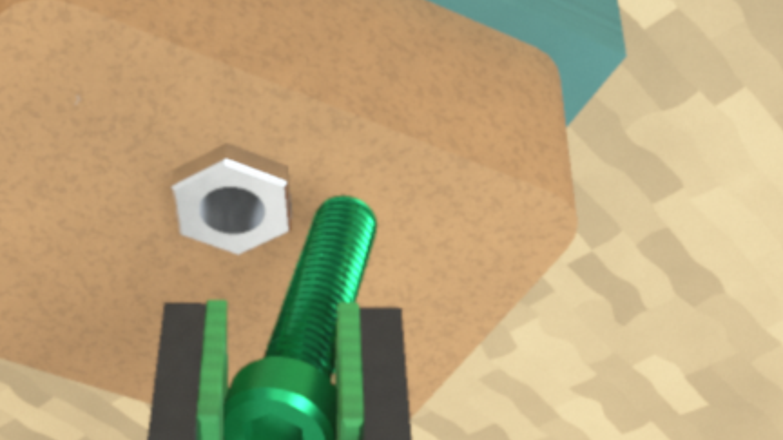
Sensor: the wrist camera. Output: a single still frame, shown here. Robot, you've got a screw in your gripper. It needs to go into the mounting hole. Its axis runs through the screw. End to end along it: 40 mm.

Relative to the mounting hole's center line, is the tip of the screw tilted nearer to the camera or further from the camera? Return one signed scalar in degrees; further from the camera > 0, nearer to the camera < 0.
10
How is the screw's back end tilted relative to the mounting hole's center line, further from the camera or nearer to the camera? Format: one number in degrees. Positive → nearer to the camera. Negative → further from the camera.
10
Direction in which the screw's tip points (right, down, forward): [0.22, -0.68, 0.70]
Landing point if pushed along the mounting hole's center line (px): (346, 172)
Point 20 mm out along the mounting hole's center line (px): (224, 329)
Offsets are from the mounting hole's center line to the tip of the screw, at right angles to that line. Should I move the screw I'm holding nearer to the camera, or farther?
I should move it farther.
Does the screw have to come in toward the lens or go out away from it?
out
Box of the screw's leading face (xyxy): [315, 194, 377, 247]
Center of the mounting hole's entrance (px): (232, 210)
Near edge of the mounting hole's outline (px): (231, 186)
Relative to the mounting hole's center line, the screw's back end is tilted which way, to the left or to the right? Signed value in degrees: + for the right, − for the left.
-11
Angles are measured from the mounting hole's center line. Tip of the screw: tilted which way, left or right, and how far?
11° to the right
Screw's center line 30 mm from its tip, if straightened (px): (346, 418)
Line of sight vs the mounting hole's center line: 45°
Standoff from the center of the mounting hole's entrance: 8 mm
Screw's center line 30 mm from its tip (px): (294, 379)
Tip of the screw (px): (346, 221)
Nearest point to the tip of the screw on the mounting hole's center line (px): (229, 258)
